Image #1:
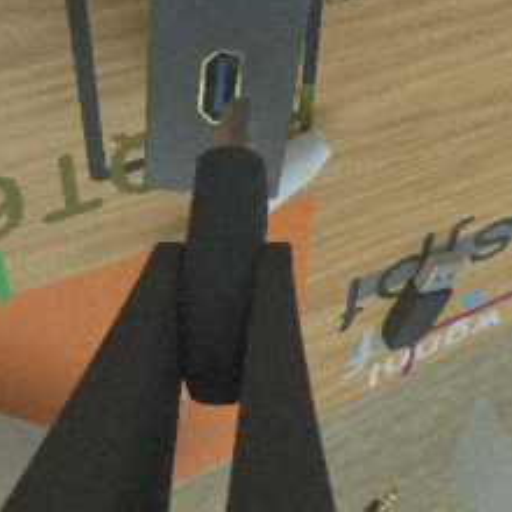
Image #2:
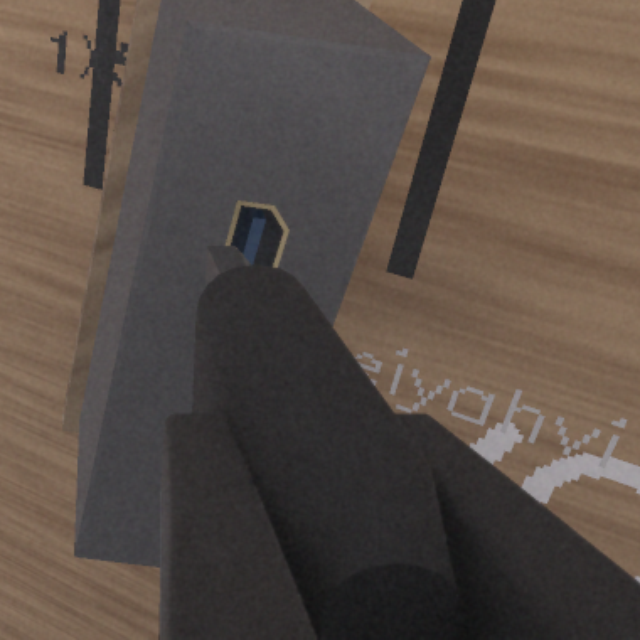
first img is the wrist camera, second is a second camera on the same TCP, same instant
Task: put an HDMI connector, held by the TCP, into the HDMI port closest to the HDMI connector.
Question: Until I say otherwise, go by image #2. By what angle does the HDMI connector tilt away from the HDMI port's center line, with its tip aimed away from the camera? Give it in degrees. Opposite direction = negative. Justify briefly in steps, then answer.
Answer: If it were straight, the HDMI connector would be seen about 39° from end-on
It's seen about 29° from end-on
Its rear end leans 39 - 29 = 10° towards the camera, so its tip points away from the camera
So: 10
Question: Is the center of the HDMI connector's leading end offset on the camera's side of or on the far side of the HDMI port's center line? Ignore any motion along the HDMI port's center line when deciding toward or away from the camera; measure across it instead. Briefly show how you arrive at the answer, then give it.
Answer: Image #2: tip at (226,312), HDMI port at (248,267)
Image #1: tip at (239,124), HDMI port at (220,88)
Let g be the gap along the axis, d the offset away from image #2's camera, and s the offset to the right in image #2
s ≈ -3.4 mm
In image #2 it looks 3.6 mm out along the axis: 0.59 g + 0.81 d + 0.03 s = 3.6
In image #1 it looks 5.0 mm out along the axis: 0.68 g - 0.65 d + 0.33 s = 5.0
Solving: g = 7.9 mm, d = -1.2 mm
So: Camera's side
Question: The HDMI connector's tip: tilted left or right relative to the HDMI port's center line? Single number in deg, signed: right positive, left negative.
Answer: -5
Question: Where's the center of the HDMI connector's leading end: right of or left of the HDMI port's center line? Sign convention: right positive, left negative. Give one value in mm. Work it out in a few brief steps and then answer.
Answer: Tip at (226,312), HDMI port at (248,267)
Gap along the axis ≈ 7.8 mm
Pushed straight in, it lands at (215,266)
Its miss has a component of 31.7 px left
Scale that way ≈ 9.45 px/mm
Offset = 31.7 / 9.45 = 3.4 mm
So: -3.4
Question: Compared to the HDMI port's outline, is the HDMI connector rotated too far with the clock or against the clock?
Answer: against
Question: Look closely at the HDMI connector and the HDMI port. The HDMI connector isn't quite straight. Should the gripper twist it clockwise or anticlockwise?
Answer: clockwise
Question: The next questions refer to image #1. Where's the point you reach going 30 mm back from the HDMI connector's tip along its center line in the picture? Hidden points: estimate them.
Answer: (219,332)
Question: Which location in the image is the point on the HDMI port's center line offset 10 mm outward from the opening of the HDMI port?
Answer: (214,135)
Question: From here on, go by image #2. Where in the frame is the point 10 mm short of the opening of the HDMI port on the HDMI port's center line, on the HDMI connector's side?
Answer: (268,328)
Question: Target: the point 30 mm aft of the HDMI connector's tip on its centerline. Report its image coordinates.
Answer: (335,562)
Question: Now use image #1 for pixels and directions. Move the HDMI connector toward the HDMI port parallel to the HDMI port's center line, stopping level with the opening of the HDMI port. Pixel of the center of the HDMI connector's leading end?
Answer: (242,88)
